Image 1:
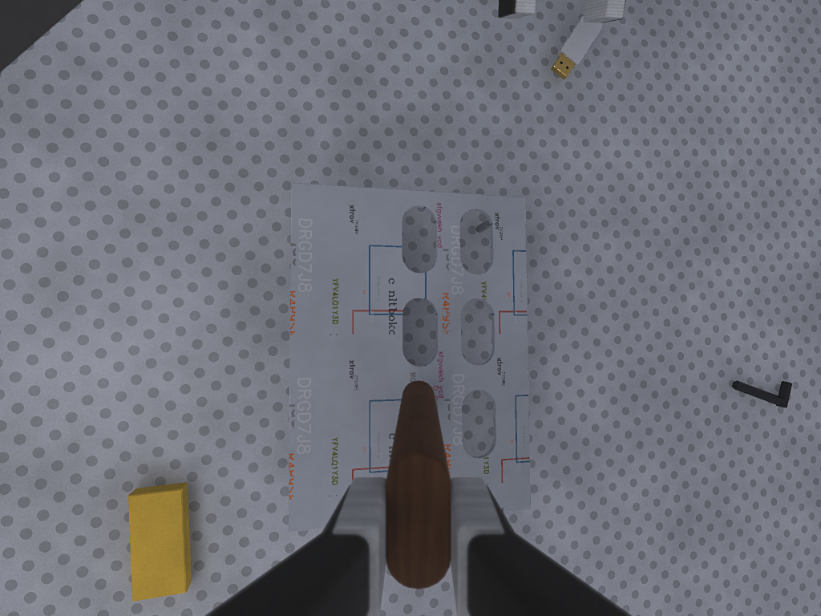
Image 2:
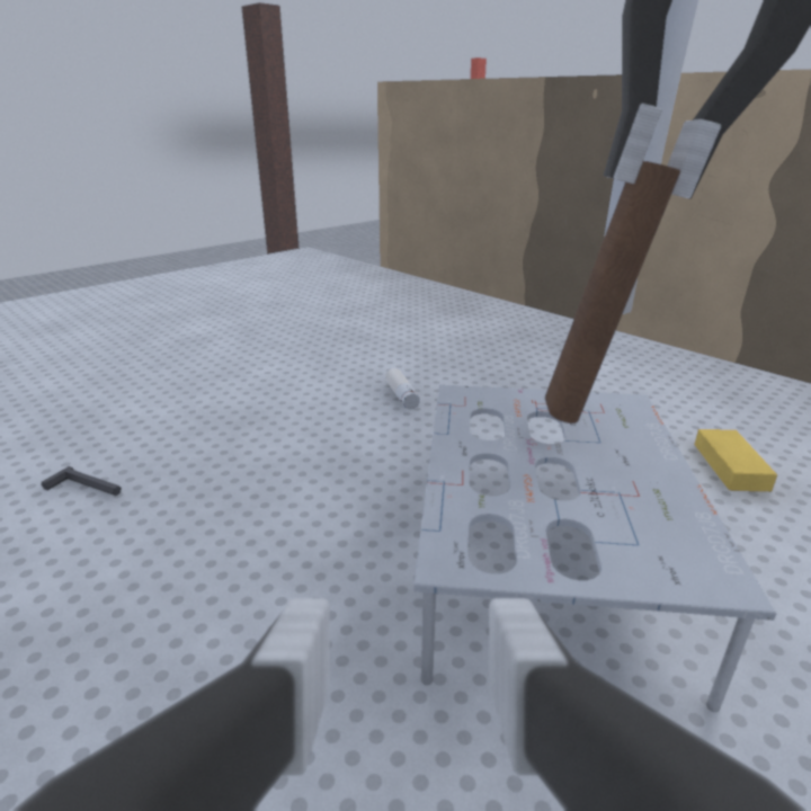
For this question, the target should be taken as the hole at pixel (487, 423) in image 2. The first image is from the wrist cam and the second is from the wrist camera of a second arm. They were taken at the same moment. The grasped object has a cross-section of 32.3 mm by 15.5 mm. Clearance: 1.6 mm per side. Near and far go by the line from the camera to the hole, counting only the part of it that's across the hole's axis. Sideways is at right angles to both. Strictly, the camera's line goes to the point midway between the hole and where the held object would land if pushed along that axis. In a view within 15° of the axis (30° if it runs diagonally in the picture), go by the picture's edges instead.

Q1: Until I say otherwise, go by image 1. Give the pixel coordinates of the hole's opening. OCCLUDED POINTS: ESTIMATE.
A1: (479, 423)

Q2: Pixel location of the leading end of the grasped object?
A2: (418, 414)

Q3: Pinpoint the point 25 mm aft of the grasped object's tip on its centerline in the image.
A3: (418, 426)

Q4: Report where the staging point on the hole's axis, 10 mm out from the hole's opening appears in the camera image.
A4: (485, 427)

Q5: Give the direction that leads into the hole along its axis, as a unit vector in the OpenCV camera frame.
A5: [-0.22, 0.06, 0.97]

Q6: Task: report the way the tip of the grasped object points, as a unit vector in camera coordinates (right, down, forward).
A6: [0.00, 0.00, 1.00]

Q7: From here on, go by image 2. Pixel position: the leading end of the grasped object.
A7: (560, 409)

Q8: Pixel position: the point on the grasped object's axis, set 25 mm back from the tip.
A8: (577, 365)

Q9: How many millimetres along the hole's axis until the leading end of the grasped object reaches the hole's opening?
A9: 15.3 mm

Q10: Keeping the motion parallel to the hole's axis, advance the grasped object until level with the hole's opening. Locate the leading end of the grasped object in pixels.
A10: (556, 435)

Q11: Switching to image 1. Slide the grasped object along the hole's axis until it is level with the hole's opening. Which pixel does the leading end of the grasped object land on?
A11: (411, 409)

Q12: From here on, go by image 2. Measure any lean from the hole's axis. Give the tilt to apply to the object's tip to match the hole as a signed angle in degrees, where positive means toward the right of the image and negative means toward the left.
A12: +12°

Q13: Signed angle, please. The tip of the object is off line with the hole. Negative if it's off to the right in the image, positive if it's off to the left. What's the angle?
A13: 12°

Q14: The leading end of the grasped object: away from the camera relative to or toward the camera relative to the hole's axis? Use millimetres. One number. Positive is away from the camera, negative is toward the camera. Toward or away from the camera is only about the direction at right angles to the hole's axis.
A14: -4.2

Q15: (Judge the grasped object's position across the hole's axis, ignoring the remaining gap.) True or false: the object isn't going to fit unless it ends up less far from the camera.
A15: False

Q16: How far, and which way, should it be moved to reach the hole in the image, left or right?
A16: 36.9 mm left

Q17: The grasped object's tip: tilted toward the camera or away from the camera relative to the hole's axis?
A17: toward

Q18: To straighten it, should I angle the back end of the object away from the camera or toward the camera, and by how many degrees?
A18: Toward the camera, 5 degrees
